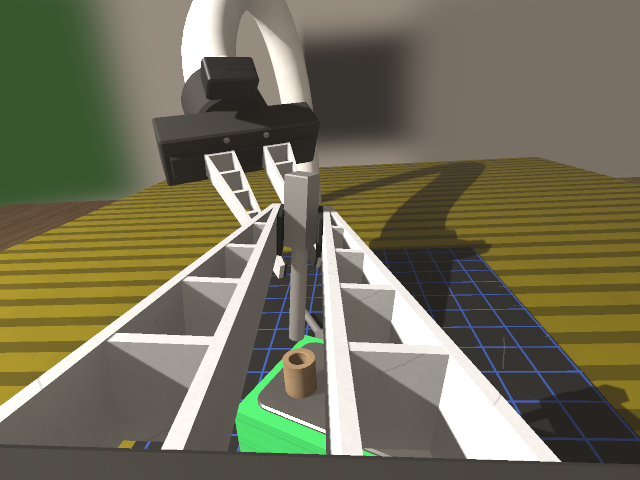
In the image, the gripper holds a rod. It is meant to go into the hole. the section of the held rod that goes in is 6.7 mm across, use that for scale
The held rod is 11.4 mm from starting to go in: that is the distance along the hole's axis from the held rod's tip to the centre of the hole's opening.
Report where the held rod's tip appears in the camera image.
(296, 337)

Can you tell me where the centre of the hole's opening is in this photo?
(298, 358)

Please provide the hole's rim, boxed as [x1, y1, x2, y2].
[289, 352, 308, 364]

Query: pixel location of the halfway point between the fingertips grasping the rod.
(301, 223)

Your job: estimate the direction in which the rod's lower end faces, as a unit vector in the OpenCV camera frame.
[-0.05, 0.94, 0.34]

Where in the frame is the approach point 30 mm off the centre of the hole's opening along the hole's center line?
(293, 299)

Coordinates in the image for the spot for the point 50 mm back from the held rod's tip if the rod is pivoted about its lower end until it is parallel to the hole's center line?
(286, 229)

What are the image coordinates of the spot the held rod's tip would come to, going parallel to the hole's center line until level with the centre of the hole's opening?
(298, 358)

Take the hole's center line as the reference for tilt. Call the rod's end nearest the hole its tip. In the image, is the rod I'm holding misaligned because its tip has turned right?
No

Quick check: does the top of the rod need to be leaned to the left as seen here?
Yes.

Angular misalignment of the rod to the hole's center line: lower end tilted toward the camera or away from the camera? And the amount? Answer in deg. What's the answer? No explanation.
away, 1°

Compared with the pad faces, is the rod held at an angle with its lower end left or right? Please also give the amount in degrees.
0°

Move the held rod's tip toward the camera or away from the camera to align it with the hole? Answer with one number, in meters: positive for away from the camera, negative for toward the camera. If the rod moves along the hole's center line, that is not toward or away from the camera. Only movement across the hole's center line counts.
0.0004
